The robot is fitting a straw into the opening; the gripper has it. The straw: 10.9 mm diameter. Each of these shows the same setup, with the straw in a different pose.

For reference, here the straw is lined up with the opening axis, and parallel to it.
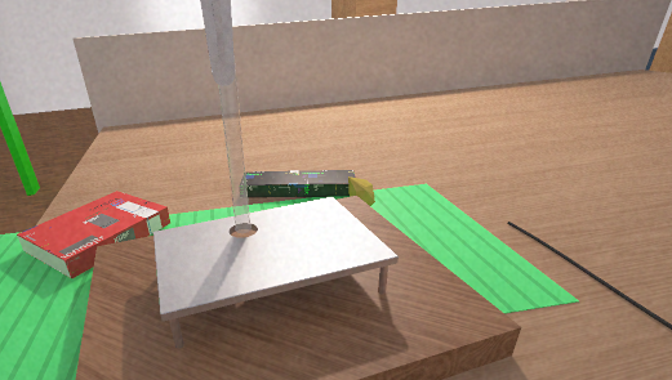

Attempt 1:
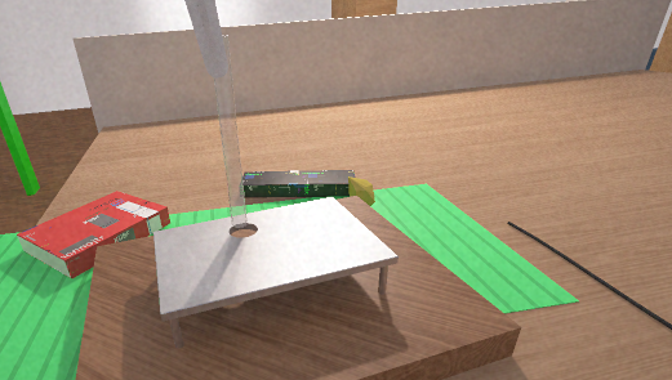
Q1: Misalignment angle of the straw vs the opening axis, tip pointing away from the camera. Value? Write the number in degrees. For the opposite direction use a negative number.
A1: -0.2
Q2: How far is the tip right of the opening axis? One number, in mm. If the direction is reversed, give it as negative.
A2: -2
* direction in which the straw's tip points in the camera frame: [0.06, 0.88, 0.47]
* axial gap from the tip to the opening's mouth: 5 mm

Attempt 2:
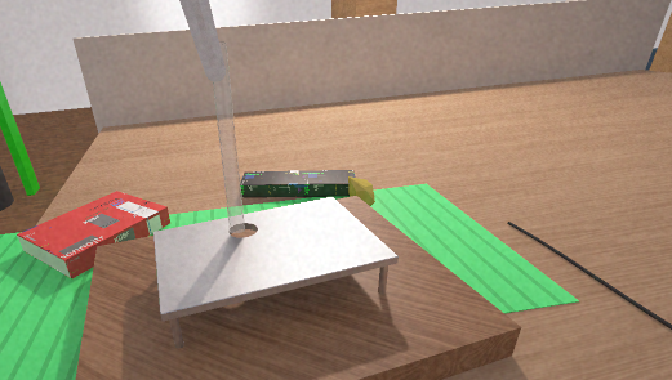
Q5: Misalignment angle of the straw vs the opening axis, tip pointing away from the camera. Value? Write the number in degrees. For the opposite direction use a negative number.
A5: -11.7
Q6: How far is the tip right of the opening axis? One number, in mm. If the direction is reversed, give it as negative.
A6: -4
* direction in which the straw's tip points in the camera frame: [0.08, 0.95, 0.29]
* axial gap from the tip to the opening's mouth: 3 mm

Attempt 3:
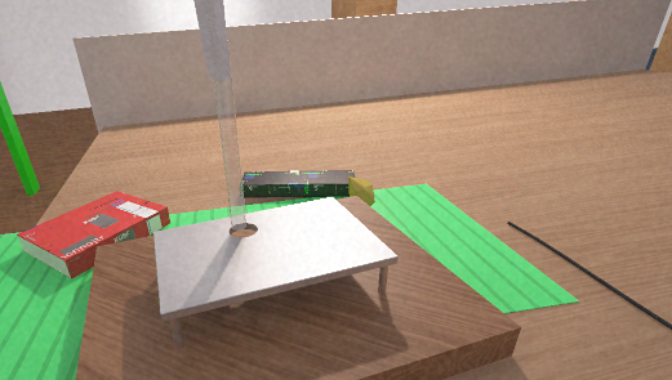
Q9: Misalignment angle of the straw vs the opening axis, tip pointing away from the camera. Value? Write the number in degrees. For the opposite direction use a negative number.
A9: -0.1
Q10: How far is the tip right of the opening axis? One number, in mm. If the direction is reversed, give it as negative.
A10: -3
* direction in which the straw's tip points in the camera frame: [0.06, 0.88, 0.47]
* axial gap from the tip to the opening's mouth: 3 mm

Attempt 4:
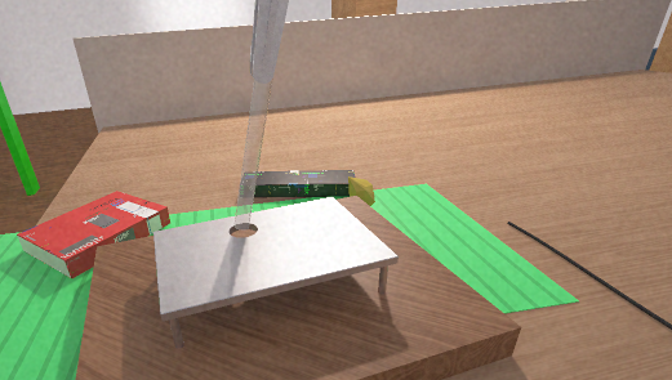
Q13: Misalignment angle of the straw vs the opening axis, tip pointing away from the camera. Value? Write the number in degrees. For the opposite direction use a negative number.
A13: -1.0
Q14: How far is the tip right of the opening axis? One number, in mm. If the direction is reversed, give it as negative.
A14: -1
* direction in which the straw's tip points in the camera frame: [-0.16, 0.89, 0.43]
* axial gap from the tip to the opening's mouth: 1 mm
